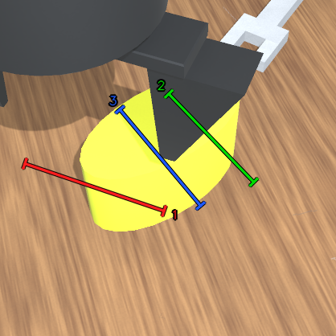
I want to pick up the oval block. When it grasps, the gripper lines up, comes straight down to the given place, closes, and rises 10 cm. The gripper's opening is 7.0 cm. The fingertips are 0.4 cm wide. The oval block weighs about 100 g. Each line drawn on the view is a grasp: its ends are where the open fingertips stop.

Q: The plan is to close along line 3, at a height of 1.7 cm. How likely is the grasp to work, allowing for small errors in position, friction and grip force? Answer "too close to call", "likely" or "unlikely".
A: likely
